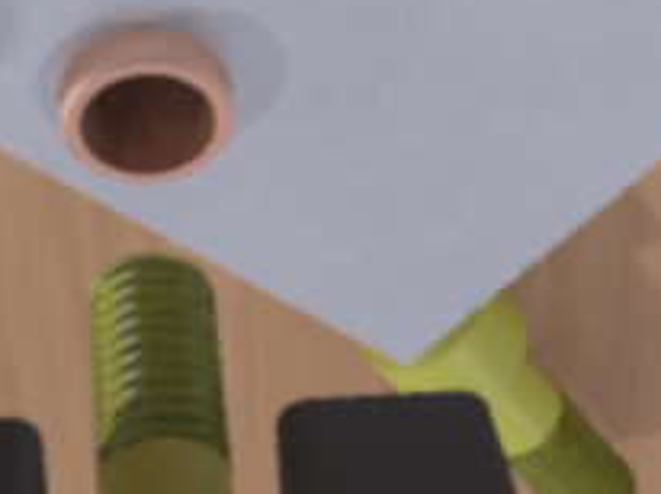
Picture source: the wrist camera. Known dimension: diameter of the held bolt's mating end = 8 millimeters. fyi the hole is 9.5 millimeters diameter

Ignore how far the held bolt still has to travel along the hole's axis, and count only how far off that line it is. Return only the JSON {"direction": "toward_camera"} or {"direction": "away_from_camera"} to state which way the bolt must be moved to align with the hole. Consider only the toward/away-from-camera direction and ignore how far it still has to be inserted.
{"direction": "away_from_camera"}
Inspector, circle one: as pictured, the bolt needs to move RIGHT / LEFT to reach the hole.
Right
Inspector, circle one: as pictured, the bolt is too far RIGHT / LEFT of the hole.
Left
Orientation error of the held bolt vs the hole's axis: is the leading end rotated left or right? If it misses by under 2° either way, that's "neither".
neither
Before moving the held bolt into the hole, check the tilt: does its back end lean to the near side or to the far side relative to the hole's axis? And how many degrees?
0°
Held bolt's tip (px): (151, 293)
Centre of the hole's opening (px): (147, 124)
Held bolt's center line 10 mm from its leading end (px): (160, 423)
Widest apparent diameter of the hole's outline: 138 px
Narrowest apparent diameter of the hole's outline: 101 px
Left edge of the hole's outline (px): (79, 130)
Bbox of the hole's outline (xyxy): [78, 73, 217, 174]
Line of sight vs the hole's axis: 44°
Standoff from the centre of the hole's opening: 15.9 mm
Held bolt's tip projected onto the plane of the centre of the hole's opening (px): (135, 115)
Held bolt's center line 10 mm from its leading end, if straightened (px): (162, 423)
